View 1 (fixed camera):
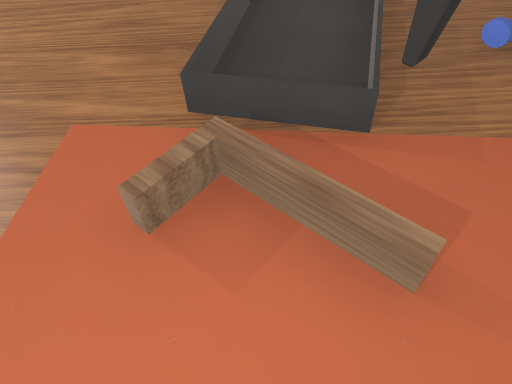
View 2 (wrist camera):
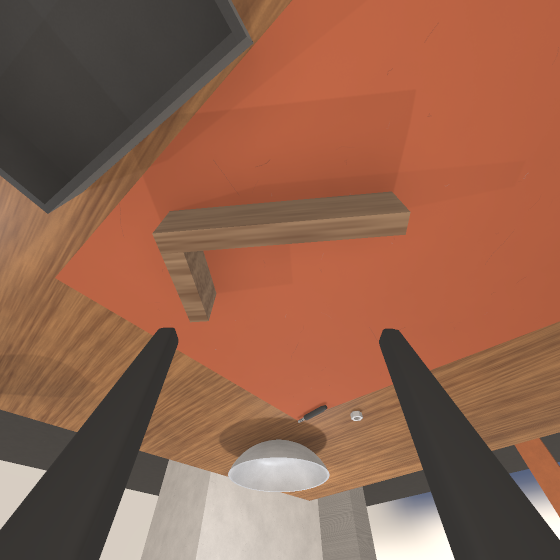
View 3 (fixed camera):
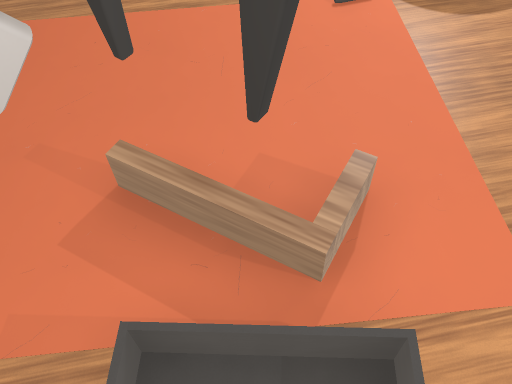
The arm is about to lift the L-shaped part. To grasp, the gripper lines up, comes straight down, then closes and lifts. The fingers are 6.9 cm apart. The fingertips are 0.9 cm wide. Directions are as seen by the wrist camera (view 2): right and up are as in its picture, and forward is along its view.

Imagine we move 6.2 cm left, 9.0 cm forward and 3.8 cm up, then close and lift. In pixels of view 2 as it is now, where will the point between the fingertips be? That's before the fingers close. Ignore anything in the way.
(187, 251)

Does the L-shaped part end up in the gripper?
Yes.

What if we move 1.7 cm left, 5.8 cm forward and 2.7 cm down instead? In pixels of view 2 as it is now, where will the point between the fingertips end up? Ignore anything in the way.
(248, 363)

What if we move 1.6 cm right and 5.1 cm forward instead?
(308, 315)
